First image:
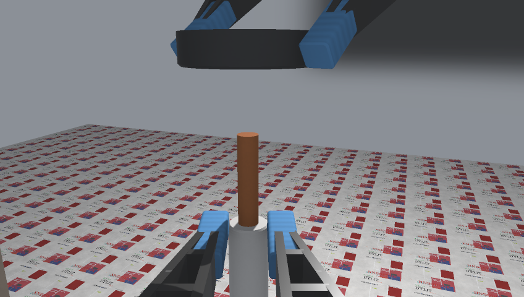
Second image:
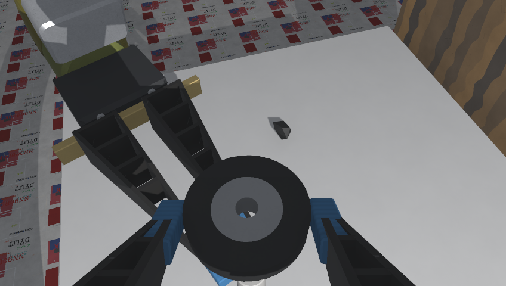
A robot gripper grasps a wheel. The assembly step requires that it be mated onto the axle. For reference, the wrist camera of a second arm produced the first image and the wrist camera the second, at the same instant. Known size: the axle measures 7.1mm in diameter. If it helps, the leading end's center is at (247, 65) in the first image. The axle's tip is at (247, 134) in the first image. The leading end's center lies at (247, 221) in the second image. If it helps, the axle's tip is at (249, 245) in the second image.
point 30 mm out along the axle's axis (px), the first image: (247, 38)
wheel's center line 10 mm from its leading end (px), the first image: (247, 32)
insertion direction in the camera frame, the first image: [0.00, 0.97, 0.25]
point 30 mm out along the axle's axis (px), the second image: (246, 210)
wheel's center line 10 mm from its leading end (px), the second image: (246, 207)
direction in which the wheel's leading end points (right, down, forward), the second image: [0.02, 0.61, 0.79]
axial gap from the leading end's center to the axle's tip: 21.9 mm
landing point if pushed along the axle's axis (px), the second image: (249, 245)
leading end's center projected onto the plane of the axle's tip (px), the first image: (247, 134)
